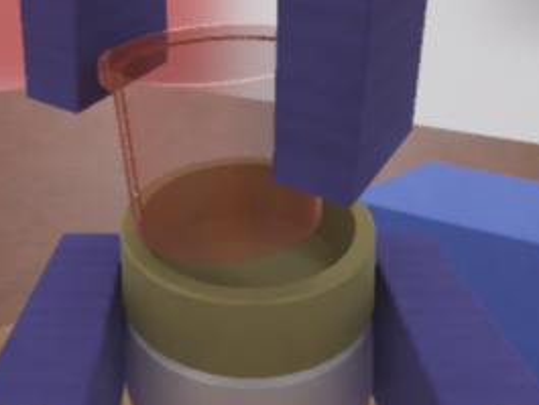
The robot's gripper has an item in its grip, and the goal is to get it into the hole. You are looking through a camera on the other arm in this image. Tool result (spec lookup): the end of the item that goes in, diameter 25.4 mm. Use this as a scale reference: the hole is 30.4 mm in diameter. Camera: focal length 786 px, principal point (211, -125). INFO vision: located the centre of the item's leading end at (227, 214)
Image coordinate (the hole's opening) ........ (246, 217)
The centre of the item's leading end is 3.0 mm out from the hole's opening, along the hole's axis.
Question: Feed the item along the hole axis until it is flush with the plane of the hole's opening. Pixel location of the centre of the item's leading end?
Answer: (227, 234)

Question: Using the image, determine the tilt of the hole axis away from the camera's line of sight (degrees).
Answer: 59°

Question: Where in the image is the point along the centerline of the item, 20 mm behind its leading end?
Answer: (215, 68)

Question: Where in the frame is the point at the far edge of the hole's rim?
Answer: (245, 163)

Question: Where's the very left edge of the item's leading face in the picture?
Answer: (134, 219)

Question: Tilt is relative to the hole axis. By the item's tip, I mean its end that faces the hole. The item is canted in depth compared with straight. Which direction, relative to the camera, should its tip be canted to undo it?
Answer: Away from the camera

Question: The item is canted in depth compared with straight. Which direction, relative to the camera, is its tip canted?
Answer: Toward the camera

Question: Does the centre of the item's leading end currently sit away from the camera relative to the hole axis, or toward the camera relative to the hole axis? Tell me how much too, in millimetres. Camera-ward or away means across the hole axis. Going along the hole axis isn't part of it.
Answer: Toward, 4.1 mm

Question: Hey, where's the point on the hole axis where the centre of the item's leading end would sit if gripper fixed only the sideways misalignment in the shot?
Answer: (246, 197)

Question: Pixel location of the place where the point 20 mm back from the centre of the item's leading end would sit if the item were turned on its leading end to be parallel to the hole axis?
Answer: (225, 72)

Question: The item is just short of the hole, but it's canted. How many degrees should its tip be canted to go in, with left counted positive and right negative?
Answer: +4°

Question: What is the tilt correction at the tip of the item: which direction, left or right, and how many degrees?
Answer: Left, 4°

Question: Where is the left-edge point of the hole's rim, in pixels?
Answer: (139, 217)

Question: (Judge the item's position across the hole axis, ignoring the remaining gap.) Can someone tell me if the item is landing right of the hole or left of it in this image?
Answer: It's landing left of it.

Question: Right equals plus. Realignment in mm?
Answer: 2.7 mm
